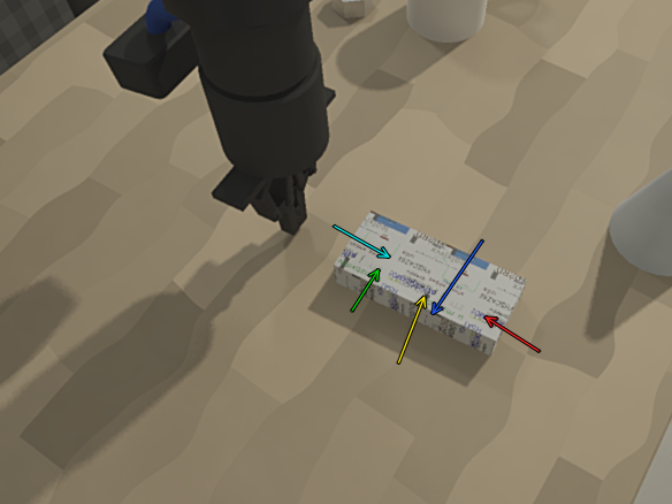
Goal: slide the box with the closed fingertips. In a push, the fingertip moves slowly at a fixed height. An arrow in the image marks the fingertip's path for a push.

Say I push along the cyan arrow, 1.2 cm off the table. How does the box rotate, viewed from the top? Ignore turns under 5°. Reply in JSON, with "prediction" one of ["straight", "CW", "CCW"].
{"prediction": "straight"}
